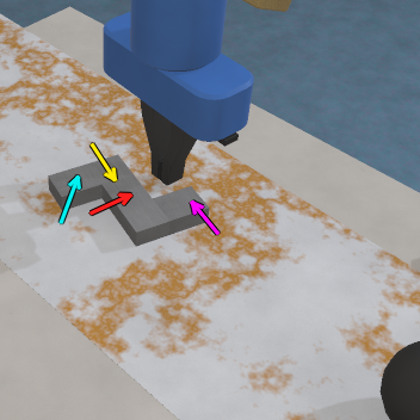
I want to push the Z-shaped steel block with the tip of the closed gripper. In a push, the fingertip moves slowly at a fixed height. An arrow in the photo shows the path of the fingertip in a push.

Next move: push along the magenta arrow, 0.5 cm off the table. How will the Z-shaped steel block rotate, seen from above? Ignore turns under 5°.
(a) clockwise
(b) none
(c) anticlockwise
c
